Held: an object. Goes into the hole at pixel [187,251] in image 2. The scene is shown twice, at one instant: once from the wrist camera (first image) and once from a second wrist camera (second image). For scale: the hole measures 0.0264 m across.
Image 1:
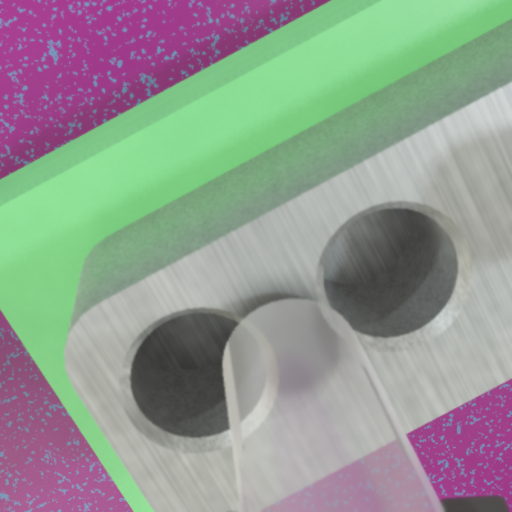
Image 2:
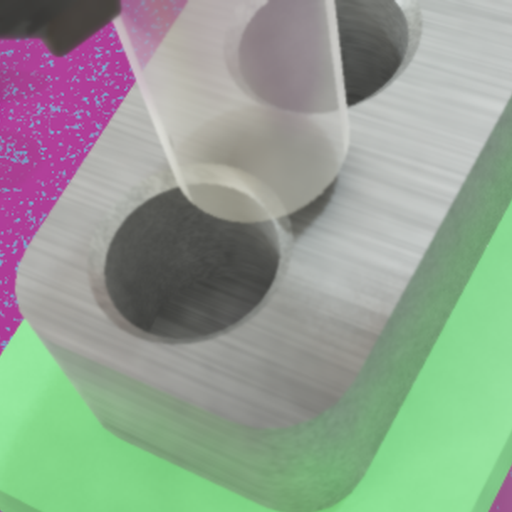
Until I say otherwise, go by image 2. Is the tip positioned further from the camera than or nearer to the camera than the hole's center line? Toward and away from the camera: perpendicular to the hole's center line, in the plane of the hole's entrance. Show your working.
Image 2: tip at (260, 149), hole at (187, 251)
Image 1: tip at (291, 360), hole at (199, 381)
Let g be the gap along the axis, d the offset away from image 2's camera, and s the offset to the right in image 2
s ≈ 13.9 mm
In image 2 it looks 9.7 mm out along the axis: 0.59 g + 0.8 d - 0.07 s = 9.7
In image 1 it looks -1.2 mm out along the axis: 0.52 g - 0.76 d + 0.39 s = -1.2
Solving: g = 3.3 mm, d = 10.9 mm
So: Further
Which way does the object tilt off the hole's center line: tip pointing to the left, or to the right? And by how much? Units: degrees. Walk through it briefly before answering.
Tip at (260, 149)
20 mm back along its center line: (234, 46)
If it were straight, that would be at (238, 41)
The difference has a component of 5.4 px to the left
At about 8.11 px/mm, that's 5.4 / 8.11 = 0.7 mm
Its tail end leans asin(0.7 / 20) = 2° that way, so its tip points to the right
So: Right, 2 deg
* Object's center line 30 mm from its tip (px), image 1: (323, 467)
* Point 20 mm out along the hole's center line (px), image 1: (209, 448)
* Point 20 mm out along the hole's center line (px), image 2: (154, 159)
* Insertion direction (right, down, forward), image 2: [0.19, 0.33, 0.92]
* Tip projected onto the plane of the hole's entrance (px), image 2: (263, 163)
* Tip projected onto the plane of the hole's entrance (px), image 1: (287, 351)
